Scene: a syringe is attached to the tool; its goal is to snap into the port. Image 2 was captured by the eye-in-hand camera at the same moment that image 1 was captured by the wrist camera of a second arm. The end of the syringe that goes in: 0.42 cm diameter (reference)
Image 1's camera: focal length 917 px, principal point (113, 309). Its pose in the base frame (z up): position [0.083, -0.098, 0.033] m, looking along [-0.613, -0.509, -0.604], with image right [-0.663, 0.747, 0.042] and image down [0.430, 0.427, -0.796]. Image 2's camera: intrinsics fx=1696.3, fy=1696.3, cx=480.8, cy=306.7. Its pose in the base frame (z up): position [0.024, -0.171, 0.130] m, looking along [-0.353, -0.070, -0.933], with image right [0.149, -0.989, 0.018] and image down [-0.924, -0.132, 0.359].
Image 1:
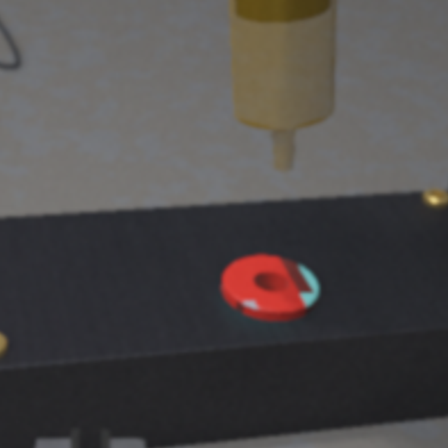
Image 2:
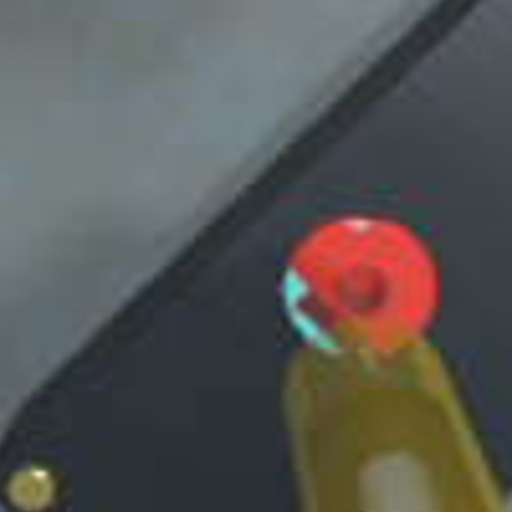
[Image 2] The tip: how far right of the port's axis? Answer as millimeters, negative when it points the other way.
0.4

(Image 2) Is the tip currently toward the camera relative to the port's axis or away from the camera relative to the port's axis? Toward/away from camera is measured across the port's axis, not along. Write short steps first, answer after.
Image 2: tip at (354, 356), port at (360, 291)
Image 1: tip at (283, 167), port at (271, 281)
Let g be the gap along the axis, d the offset away from image 2's camera, and s the offset to the right in image 2
s ≈ 0.4 mm
In image 2 it looks 7.3 mm out along the axis: 0.35 g + 0.94 d = 7.3
In image 1 it looks 20.8 mm out along the axis: 0.83 g + 0.5 d + 0.27 s = 20.8
Solving: g = 26.1 mm, d = -2.0 mm
So: Toward

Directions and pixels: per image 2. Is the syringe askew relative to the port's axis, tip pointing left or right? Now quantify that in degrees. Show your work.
Tip at (354, 356)
30 mm back along its center line: (387, 465)
If it were straight, that would be at (338, 478)
The difference has a component of 47.3 px right
At about 10.5 px/mm, that's 47.3 / 10.5 = 4.5 mm
Its rear end leans asin(4.5 / 30) = 9° that way, so its tip points left
So: Left, 9 degrees

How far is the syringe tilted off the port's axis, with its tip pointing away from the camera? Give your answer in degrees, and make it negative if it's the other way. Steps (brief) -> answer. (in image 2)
Tip at (354, 356)
30 mm back along its center line: (387, 465)
If it were straight, that would be at (338, 478)
The difference has a component of 17.1 px toward the camera
At about 9.42 px/mm, that's 17.1 / 9.42 = 1.8 mm
Its rear end leans asin(1.8 / 30) = 3° that way, so its tip points away from the camera
So: 3
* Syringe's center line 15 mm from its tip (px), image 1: (283, 88)
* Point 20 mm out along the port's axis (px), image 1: (286, 194)
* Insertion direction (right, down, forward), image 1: [-0.04, 0.80, 0.60]
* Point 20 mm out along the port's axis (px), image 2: (351, 352)
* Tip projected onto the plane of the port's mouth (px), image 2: (365, 275)
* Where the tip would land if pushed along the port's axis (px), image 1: (263, 285)

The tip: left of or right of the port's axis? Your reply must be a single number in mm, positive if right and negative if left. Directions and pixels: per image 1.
-1.4
